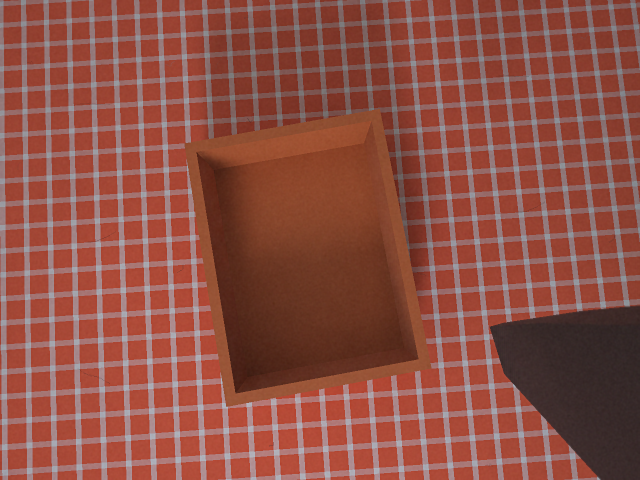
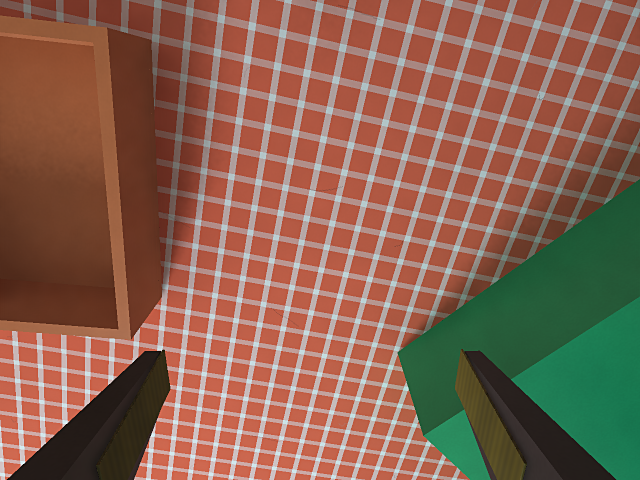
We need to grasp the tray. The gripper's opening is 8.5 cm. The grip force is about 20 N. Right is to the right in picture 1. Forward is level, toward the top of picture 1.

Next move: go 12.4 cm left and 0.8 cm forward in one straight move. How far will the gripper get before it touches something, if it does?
All the way
